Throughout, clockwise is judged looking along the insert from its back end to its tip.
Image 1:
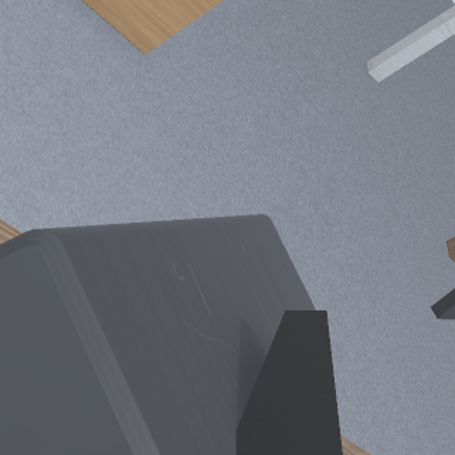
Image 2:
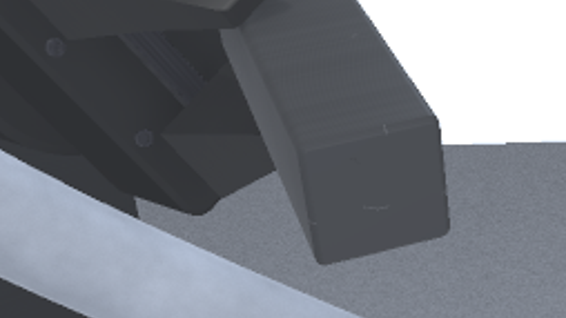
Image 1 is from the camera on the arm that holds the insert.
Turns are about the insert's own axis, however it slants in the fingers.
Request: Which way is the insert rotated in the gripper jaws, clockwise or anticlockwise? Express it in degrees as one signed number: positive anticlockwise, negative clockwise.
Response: +28
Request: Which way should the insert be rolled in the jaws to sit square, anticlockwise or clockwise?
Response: clockwise
